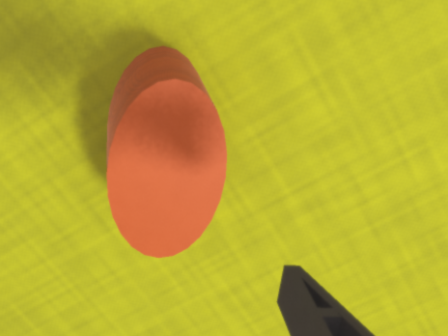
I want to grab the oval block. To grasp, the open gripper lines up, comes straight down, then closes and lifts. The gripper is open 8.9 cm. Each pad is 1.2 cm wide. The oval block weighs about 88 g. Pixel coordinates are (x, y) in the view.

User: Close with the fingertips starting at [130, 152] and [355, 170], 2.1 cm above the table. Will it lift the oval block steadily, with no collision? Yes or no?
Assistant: No
